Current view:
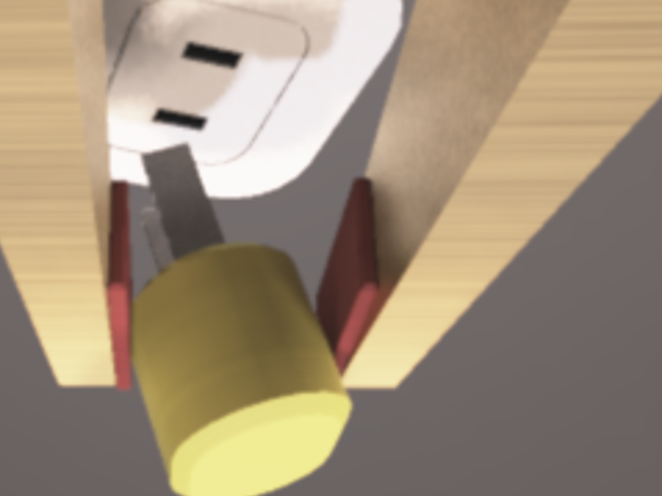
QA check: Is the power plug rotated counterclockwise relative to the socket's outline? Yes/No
Yes

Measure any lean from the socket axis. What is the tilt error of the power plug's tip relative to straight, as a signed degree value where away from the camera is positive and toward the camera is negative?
-3°

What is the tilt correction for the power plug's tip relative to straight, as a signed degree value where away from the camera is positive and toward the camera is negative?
+3°

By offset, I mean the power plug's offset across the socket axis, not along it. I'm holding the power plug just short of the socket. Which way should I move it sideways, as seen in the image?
Right.

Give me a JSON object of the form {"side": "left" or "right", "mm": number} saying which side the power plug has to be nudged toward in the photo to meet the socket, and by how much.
{"side": "right", "mm": 4.8}

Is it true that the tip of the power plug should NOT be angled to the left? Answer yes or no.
yes

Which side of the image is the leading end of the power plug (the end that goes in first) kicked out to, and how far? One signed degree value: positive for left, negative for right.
15°
